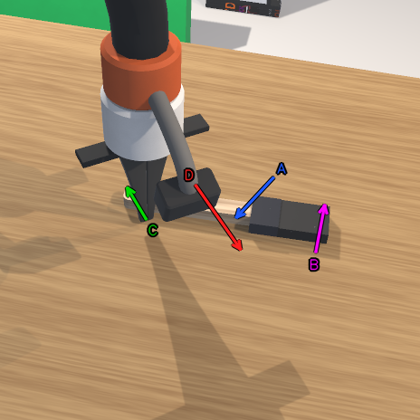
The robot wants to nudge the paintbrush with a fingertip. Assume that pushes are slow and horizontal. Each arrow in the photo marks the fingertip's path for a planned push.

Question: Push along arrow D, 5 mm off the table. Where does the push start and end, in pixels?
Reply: From (195, 185) to (240, 248)

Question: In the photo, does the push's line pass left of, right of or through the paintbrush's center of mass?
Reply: Left of it

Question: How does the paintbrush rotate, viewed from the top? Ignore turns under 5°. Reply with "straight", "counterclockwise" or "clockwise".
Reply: counterclockwise
